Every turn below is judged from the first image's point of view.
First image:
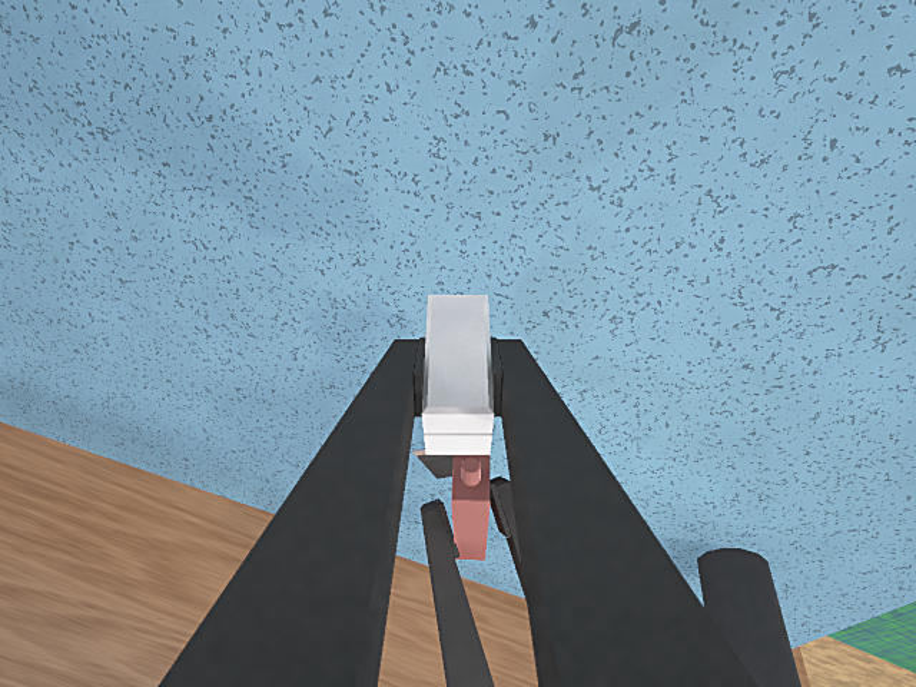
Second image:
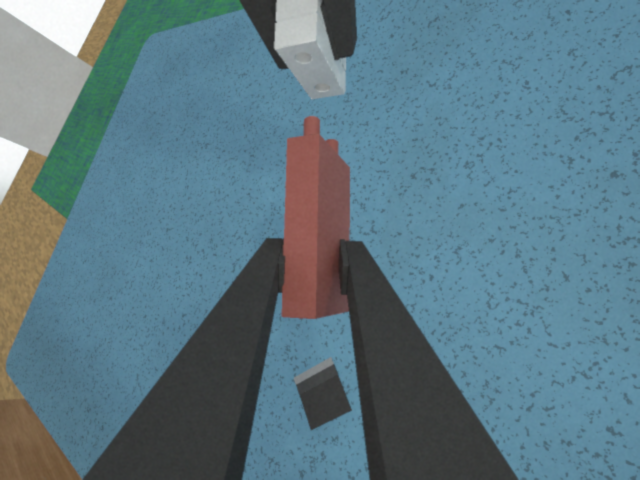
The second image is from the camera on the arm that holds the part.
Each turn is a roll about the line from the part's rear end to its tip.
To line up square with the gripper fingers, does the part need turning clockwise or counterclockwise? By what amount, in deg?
23° counterclockwise
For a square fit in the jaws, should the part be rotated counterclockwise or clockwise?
Counterclockwise
